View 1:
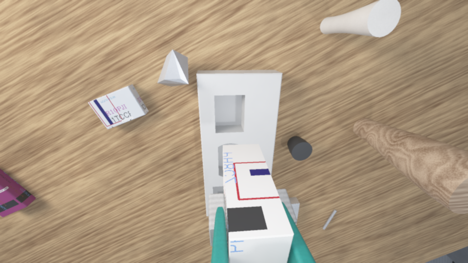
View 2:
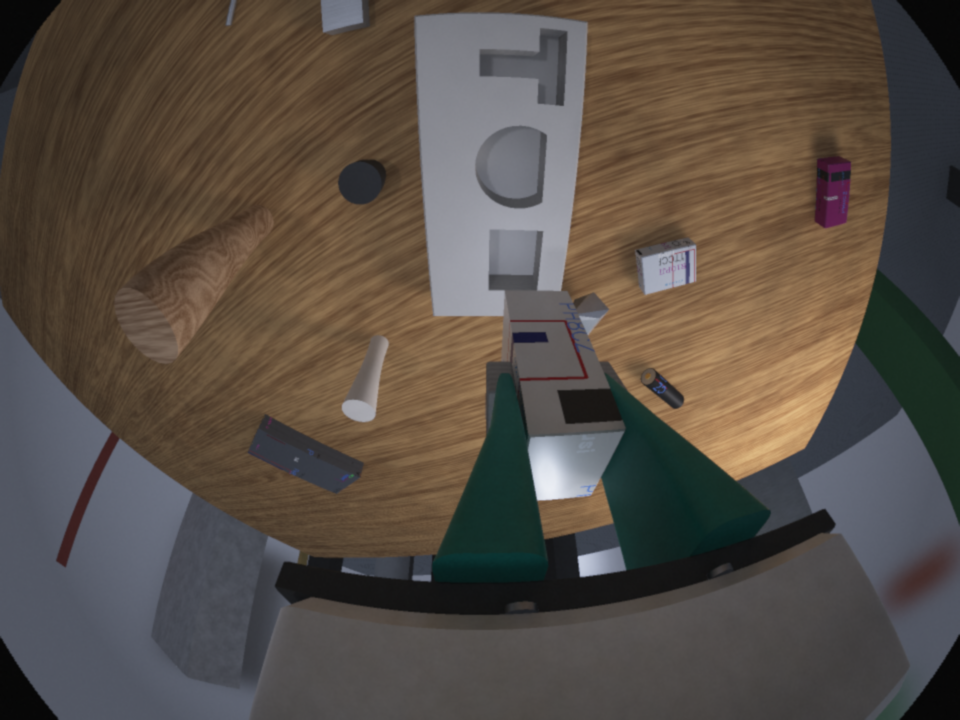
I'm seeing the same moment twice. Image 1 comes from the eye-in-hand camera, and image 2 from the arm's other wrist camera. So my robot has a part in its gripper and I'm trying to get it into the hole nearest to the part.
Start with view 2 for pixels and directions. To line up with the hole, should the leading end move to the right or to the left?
Left
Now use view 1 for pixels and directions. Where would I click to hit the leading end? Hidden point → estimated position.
[240, 165]
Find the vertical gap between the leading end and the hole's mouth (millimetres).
79 mm
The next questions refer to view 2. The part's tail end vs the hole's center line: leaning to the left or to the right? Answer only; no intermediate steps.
Right
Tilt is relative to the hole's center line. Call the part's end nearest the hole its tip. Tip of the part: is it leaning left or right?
Left.
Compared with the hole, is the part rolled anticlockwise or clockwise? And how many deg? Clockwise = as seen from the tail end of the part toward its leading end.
0°
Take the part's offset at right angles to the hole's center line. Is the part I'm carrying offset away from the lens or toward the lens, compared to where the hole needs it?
It's offset toward the lens.
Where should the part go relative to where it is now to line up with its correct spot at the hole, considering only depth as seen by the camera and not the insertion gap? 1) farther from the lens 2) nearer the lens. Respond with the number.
1
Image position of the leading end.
[532, 327]
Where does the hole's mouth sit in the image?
[514, 261]
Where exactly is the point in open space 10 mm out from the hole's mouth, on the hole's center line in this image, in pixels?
[516, 269]
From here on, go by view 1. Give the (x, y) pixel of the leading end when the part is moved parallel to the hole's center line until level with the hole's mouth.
[229, 123]
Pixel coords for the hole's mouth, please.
[229, 114]
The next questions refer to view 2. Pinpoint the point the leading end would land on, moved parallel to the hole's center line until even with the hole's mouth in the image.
[515, 246]
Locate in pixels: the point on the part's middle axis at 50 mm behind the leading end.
[555, 422]
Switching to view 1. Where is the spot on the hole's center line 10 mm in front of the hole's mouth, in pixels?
[230, 118]
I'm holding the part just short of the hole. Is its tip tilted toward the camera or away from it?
Toward the camera.
